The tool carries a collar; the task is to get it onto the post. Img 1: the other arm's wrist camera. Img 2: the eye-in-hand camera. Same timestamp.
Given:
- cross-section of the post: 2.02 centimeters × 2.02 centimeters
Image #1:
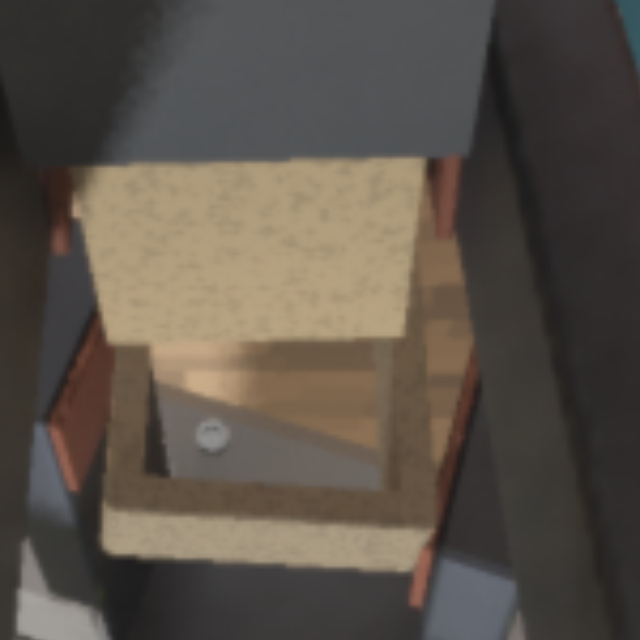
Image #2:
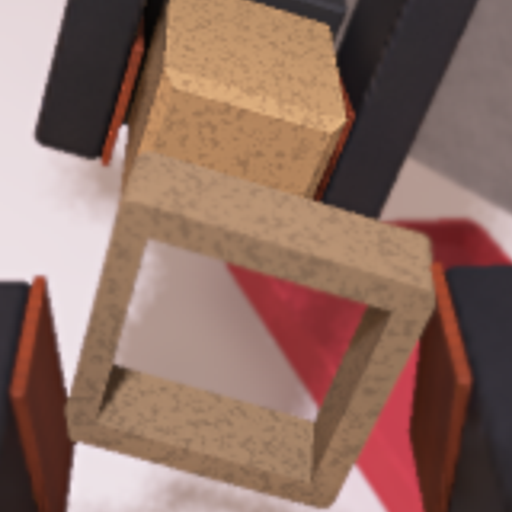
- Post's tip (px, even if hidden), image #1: (252, 223)
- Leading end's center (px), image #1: (272, 365)
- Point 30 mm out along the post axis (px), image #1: (260, 397)
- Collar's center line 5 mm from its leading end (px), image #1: (266, 392)
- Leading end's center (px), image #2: (244, 311)
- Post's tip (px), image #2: (227, 179)
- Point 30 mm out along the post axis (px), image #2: (231, 362)
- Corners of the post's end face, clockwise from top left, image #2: (173, 88), (331, 133), (276, 260), (130, 222)
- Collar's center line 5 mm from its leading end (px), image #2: (239, 343)
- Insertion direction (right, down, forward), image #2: [-0.02, -0.67, 0.74]
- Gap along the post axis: 22.9 mm
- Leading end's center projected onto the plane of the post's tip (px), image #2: (239, 179)
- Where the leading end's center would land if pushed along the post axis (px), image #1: (269, 226)
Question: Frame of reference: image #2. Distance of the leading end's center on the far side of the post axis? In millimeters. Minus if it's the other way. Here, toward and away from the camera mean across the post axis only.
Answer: 0.1
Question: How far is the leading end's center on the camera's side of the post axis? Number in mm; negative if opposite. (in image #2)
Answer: -0.1
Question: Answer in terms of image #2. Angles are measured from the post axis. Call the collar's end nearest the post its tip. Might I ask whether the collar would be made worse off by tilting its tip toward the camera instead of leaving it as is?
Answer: No
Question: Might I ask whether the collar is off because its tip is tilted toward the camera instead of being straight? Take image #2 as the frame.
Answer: No
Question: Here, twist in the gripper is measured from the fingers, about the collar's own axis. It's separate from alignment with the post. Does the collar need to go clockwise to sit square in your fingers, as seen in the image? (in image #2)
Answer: No
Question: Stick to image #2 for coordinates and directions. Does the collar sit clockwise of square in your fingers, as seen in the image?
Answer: Yes
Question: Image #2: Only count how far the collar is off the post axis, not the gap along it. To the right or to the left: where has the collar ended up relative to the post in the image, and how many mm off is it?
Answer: To the right, 1.3 mm
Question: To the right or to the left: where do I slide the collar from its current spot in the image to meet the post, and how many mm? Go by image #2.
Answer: To the left, 1.3 mm
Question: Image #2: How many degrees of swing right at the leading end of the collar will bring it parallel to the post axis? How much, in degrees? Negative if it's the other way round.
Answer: -6
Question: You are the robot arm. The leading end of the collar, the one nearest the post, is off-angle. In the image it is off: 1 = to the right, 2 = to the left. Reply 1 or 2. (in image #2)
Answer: 1
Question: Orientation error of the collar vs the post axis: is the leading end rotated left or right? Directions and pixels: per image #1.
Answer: Right
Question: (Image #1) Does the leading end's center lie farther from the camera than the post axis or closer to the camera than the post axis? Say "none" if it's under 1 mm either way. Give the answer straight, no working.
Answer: none
